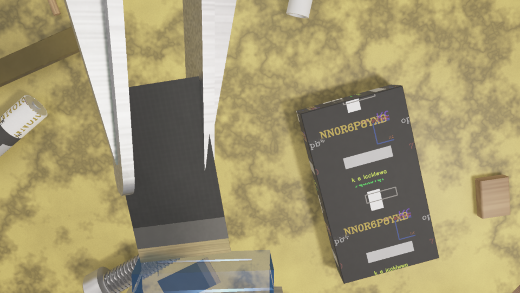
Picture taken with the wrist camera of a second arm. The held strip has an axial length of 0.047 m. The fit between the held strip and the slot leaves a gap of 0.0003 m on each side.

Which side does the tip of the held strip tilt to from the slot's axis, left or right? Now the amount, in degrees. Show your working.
Tip at (185, 257)
30 mm back along its center line: (163, 149)
If it were straight, that would be at (182, 147)
The difference has a component of 18.9 px left
At about 4.0 px/mm, that's 18.9 / 4.0 = 4.7 mm
Its rear end leans asin(4.7 / 30) = 9° that way, so its tip points right
So: right, 9°
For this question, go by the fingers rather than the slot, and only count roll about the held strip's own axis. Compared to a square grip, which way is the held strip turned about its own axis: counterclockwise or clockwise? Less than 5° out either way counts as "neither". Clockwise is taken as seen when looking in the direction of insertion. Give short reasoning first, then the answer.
Across its tip, its midline runs from (143, 262) to (228, 252)
Square in the fingers, that would run from (142, 272) to (225, 242)
So it's rolled about 32° clockwise
So: clockwise
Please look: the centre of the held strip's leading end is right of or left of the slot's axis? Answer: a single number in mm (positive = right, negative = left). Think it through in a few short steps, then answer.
Tip at (185, 257), slot at (204, 261)
Gap along the axis ≈ 2.1 mm
Pushed straight in, it lands at (185, 264)
Its miss has a component of 19.1 px left
Scale that way ≈ 3.73 px/mm
Offset = 19.1 / 3.73 = 5.1 mm
So: -5.1
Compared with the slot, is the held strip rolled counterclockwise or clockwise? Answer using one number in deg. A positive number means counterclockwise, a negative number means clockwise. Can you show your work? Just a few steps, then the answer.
Across its tip, its midline runs from (143, 262) to (228, 252)
Matched to the slot, that would run from (141, 264) to (229, 249)
So it's rolled about 7° clockwise
So: -7
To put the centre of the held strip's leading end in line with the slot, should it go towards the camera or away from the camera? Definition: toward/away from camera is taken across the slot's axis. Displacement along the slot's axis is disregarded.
away
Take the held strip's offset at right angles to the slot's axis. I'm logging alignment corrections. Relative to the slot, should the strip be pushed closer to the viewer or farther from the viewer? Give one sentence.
It should be pushed farther from the viewer.
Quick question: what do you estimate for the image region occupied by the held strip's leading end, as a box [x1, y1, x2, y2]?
[142, 251, 228, 262]
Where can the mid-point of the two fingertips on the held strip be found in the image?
(165, 186)
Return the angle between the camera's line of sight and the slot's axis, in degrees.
64°
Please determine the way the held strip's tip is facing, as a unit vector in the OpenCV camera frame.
[0.15, 0.97, 0.21]
